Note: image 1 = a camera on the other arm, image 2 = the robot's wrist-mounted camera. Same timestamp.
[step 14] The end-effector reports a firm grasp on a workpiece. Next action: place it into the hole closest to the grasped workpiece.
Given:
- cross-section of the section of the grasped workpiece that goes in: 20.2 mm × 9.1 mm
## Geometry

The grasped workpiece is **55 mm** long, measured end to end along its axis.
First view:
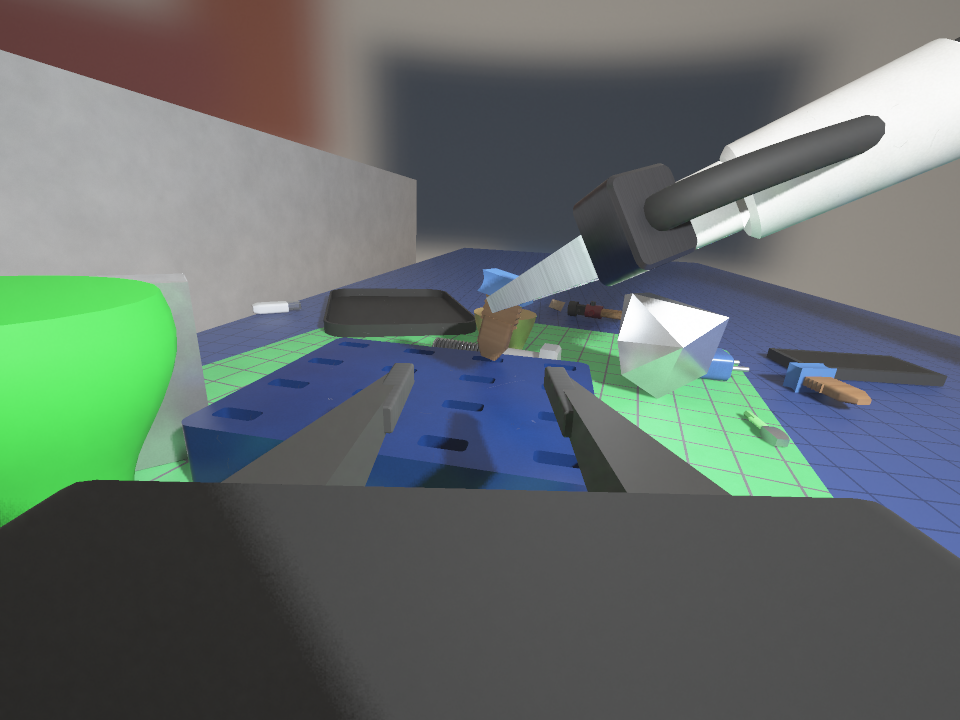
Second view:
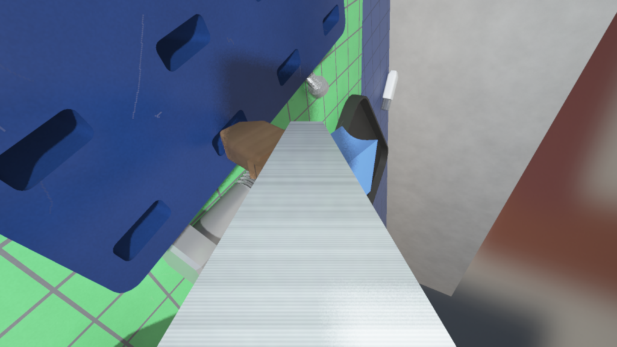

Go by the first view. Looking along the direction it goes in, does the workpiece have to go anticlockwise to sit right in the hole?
Yes
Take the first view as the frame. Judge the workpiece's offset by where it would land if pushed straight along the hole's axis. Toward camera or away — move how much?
2 mm away from the camera.
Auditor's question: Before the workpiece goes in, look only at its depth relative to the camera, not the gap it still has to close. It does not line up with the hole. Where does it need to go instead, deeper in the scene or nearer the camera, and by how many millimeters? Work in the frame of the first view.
Deeper in the scene, 2 mm
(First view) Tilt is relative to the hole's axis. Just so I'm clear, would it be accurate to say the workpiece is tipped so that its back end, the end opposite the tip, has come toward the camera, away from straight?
Yes
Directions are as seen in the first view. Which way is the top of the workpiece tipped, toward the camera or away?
toward
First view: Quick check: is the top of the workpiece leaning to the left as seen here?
No.
